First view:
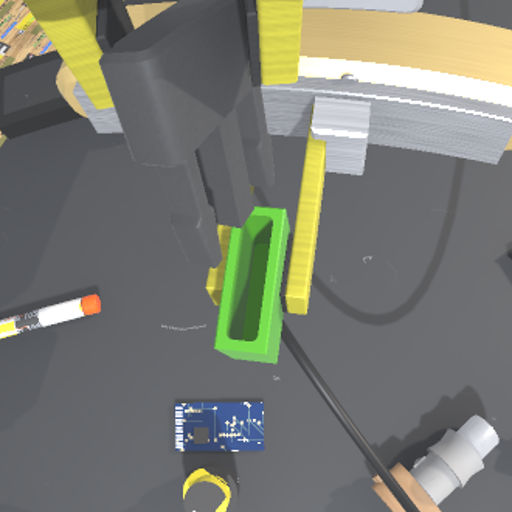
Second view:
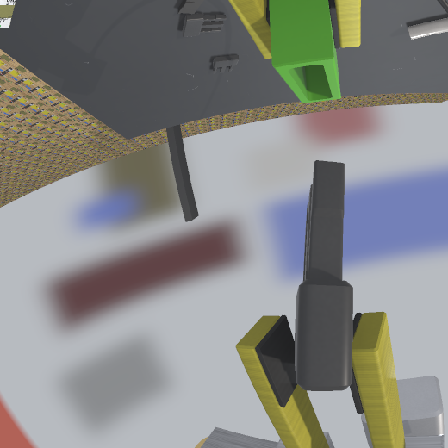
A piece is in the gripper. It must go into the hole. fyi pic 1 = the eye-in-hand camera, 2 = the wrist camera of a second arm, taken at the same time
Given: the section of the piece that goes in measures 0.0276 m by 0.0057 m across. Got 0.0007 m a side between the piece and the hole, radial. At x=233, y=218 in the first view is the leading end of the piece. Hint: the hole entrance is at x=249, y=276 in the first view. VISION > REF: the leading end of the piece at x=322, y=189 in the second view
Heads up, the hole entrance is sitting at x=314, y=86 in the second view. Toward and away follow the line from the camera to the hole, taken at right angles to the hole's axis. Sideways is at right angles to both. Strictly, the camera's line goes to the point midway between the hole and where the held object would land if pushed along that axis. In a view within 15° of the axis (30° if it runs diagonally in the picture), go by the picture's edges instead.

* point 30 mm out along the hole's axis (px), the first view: x=224, y=233
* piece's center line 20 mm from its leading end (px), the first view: x=212, y=123
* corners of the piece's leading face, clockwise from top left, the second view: x=314, y=160, x=344, y=163, x=328, y=209, x=306, y=207
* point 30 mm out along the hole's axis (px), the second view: x=326, y=207
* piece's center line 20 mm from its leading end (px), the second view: x=318, y=278
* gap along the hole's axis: 25 mm
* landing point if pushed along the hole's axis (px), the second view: x=311, y=80
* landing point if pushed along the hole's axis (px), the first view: x=252, y=256
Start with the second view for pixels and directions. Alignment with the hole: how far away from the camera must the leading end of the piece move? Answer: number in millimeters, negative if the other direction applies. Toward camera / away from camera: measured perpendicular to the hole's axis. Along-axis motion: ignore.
+5
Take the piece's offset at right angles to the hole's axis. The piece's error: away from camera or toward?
Toward the camera.
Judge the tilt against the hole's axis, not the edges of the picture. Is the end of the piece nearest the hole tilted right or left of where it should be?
right
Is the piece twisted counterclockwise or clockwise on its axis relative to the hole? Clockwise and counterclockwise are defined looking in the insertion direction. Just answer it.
clockwise
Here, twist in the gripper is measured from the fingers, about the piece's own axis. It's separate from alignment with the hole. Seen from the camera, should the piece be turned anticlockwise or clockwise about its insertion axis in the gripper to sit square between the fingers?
Anticlockwise
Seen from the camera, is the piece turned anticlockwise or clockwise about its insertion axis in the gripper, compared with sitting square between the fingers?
Clockwise
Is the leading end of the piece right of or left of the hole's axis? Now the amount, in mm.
0 mm
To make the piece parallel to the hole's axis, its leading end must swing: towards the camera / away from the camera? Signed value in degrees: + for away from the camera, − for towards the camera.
-28
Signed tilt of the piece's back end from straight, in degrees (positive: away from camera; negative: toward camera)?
-28°
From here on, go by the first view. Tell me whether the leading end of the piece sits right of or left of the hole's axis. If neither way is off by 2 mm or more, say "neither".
right
